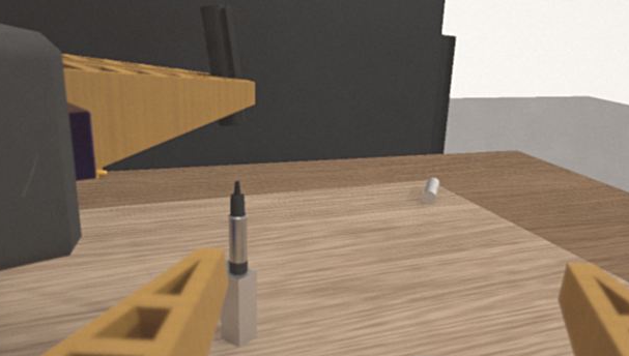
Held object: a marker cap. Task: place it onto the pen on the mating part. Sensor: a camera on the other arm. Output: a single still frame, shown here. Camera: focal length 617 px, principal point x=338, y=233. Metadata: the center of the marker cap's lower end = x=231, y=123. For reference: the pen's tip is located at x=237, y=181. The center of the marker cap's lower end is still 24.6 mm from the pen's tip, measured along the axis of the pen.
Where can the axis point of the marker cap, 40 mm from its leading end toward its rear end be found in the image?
x=215, y=18
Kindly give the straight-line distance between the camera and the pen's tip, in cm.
26.2 cm
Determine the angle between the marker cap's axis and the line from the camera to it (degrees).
82.2 degrees
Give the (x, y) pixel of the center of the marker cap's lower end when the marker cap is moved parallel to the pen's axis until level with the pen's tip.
x=232, y=183
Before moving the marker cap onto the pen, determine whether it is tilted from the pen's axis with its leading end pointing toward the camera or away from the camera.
Toward
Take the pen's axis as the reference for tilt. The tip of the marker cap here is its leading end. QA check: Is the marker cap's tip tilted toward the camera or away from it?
The tip is tilted 3.3° toward the camera.
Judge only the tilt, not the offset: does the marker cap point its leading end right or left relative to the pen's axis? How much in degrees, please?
Right, 7.8 degrees
